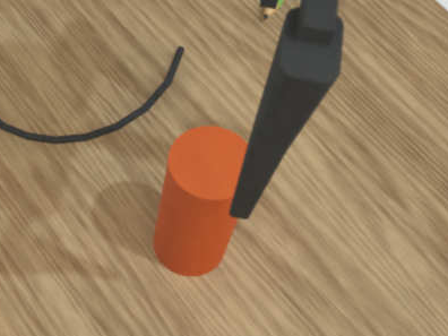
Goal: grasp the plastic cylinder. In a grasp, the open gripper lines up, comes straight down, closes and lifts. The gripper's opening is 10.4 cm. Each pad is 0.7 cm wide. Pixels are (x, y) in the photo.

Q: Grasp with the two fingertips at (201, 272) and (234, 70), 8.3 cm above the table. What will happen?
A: The fingers miss it, and close on air.
